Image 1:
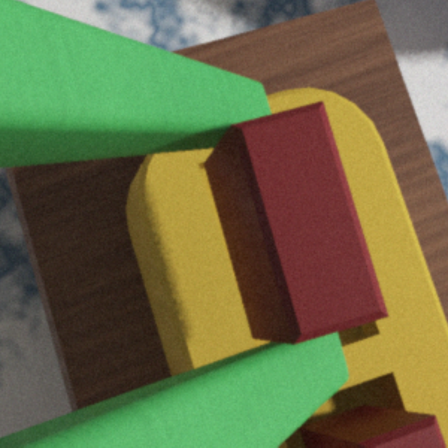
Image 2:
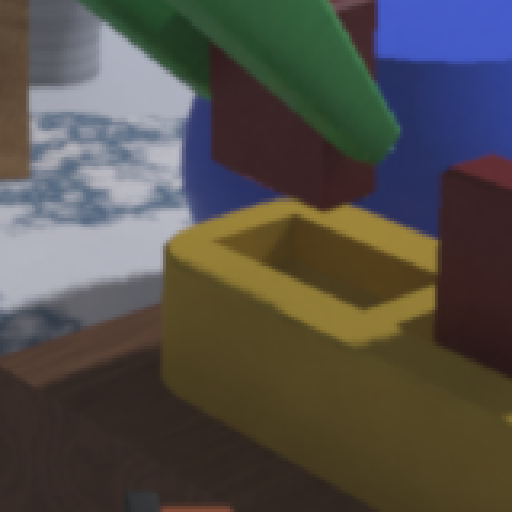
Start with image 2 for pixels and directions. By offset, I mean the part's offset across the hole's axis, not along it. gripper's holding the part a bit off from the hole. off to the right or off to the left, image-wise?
to the left

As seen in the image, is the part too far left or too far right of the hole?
Too far left

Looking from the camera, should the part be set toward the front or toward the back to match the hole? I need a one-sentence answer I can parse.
It should be set toward the back.

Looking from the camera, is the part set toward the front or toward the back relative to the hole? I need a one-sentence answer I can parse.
It is set toward the front.

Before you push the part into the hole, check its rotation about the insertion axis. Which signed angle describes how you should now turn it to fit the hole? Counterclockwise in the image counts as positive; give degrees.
+1.7°

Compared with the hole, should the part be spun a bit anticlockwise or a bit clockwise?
anticlockwise

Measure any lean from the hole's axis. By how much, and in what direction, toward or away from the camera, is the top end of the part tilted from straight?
3.4° toward the camera

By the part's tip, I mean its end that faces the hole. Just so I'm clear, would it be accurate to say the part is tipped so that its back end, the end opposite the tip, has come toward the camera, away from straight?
Yes

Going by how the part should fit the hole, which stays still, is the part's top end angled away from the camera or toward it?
The top end is angled 3.4 degrees toward the camera.
